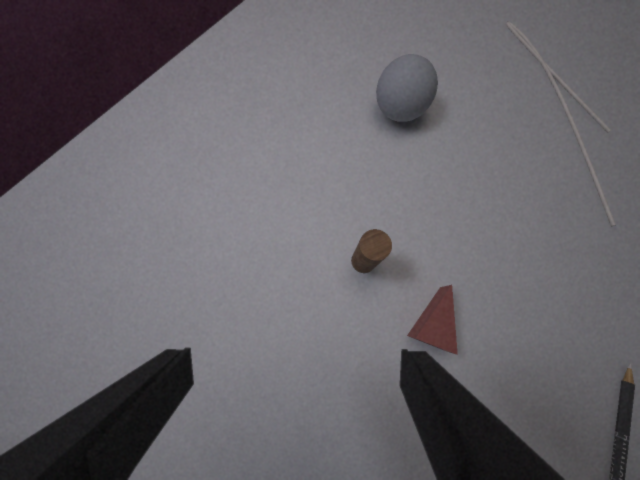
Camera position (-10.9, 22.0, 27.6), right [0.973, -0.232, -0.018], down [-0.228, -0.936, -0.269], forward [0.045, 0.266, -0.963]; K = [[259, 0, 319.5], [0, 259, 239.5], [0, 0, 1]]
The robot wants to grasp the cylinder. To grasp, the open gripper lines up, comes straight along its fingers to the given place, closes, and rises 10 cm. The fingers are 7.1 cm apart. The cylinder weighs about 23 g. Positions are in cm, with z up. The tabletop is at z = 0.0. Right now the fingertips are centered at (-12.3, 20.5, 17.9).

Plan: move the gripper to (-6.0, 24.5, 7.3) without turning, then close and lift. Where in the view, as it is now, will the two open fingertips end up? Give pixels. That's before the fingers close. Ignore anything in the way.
(334, 265) and (424, 265)

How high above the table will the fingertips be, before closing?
7.3 cm

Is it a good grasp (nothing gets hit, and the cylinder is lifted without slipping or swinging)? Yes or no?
No

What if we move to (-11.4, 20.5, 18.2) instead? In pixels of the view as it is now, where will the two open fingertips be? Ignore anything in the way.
(216, 360) and (430, 361)

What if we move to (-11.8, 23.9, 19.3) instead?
(177, 259) and (397, 259)

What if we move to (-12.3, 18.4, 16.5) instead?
(216, 419) and (408, 421)

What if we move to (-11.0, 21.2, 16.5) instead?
(240, 333) and (416, 334)
